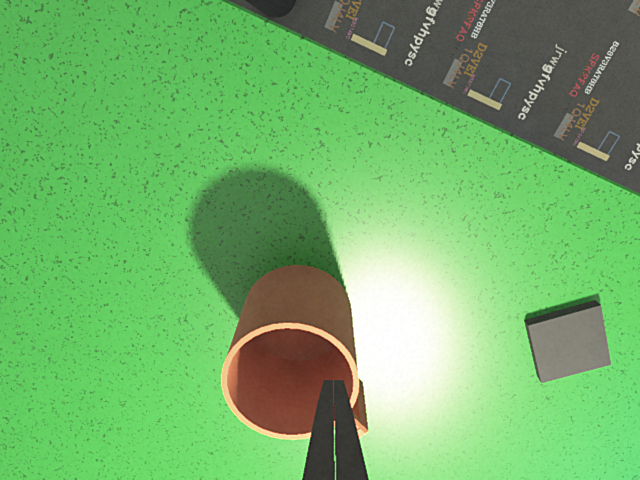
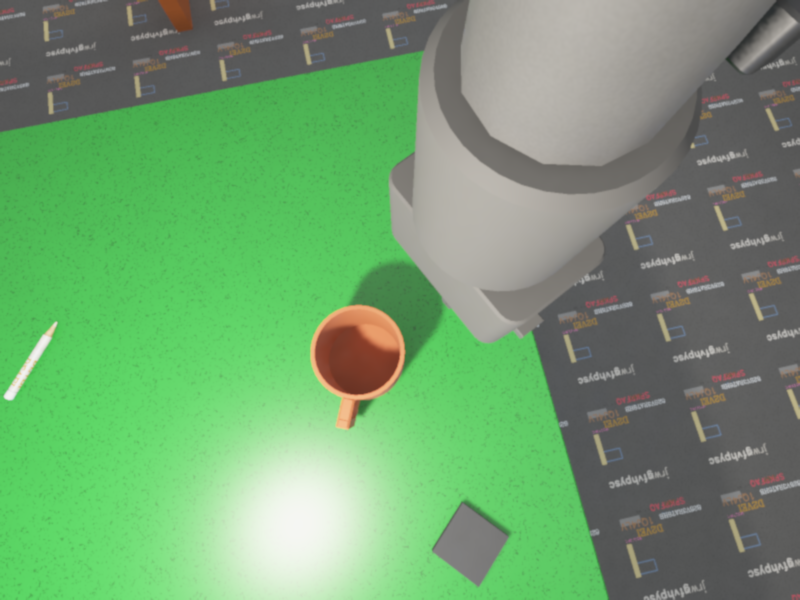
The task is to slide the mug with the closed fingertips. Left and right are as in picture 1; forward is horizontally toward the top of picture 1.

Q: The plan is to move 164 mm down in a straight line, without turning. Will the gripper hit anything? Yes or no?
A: No
